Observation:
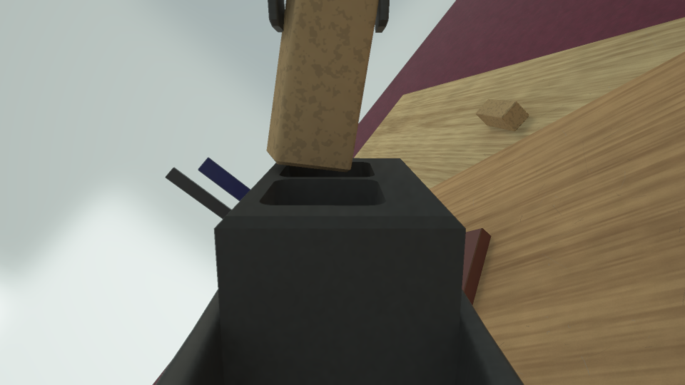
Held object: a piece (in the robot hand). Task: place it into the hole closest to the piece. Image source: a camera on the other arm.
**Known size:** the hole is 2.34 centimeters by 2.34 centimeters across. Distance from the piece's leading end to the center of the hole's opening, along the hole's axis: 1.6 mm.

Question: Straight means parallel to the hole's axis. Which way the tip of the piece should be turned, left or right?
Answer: It should be turned to the right.

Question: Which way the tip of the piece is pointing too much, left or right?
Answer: It points too much to the left.

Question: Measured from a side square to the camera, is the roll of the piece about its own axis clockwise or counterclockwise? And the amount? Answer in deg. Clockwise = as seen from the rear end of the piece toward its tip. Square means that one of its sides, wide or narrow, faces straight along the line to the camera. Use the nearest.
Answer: 13° counterclockwise

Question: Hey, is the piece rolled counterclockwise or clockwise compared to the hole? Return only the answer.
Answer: counterclockwise

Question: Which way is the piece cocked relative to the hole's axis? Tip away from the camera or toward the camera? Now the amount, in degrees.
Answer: 2° toward

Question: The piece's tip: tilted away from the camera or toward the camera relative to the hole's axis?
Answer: toward
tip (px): (306, 162)
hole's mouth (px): (328, 168)
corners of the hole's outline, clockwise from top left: (289, 161), (369, 161), (375, 177), (277, 177)
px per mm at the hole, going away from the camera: 0.7
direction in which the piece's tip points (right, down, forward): [-0.16, 0.97, 0.17]
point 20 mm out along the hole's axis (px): (327, 91)
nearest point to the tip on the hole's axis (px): (328, 162)
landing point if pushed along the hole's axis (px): (306, 168)
